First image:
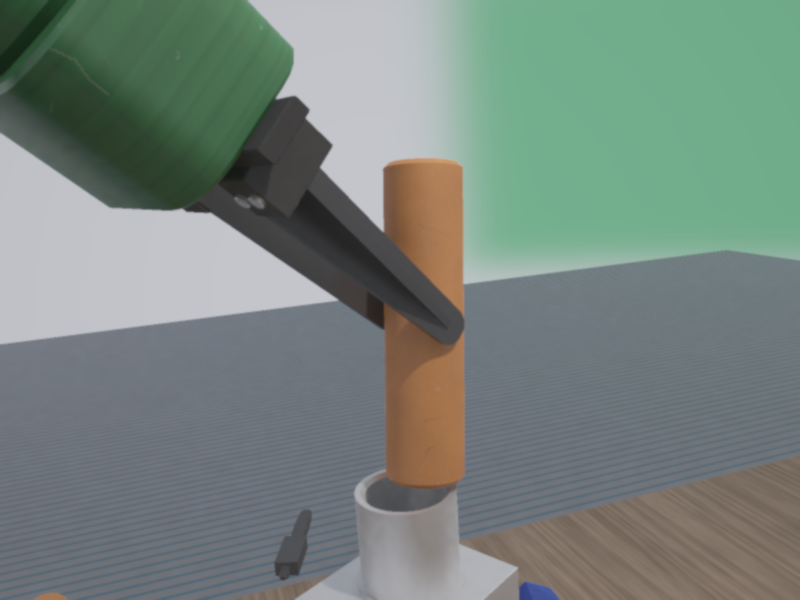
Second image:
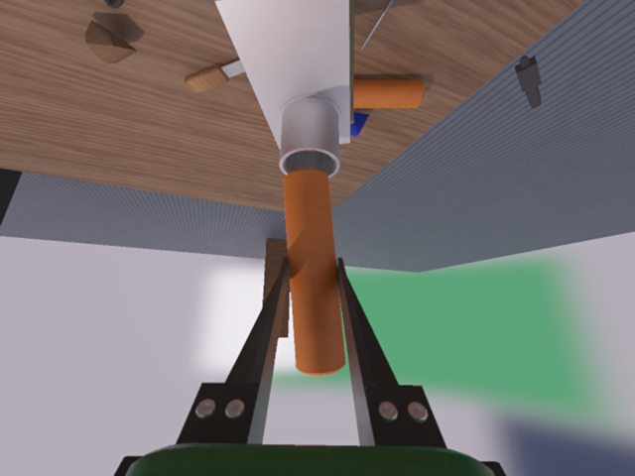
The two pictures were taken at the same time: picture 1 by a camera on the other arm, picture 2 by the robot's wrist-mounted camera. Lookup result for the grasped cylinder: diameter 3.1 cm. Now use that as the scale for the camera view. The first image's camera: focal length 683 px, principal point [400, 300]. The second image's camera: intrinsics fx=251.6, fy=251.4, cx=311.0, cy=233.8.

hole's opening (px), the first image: [405, 488]
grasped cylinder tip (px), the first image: [425, 478]
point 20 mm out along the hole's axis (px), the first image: [402, 441]
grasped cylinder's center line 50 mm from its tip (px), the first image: [424, 351]
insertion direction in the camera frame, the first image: [0.06, 0.98, 0.21]
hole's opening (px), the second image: [309, 166]
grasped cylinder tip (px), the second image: [305, 176]
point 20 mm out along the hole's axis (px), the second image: [309, 194]
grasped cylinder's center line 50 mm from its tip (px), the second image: [311, 248]
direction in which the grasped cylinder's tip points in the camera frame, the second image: [-0.08, -0.98, 0.16]
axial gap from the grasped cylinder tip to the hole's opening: 2.5 mm
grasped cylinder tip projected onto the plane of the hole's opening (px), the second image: [305, 173]
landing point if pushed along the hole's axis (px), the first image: [425, 484]

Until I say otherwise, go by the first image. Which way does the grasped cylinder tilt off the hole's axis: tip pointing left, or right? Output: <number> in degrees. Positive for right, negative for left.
-3.2

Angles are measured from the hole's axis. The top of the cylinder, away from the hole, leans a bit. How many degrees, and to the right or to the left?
3.2° to the right

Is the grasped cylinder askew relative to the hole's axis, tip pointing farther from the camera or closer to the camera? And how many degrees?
closer, 9.6°

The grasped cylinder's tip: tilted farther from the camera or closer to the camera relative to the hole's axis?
closer

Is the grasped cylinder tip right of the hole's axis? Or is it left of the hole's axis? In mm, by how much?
right, 8.1 mm

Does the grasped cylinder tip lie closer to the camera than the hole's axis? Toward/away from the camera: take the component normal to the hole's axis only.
no

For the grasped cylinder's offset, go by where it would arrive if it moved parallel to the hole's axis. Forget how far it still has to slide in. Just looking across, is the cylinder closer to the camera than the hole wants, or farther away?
farther away

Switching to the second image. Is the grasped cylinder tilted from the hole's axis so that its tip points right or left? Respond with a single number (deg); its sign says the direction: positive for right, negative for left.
-5.6

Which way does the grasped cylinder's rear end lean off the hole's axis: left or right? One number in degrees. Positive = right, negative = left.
+5.6

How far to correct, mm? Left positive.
-2.8 mm

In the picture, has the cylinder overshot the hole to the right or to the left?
It has overshot to the left.
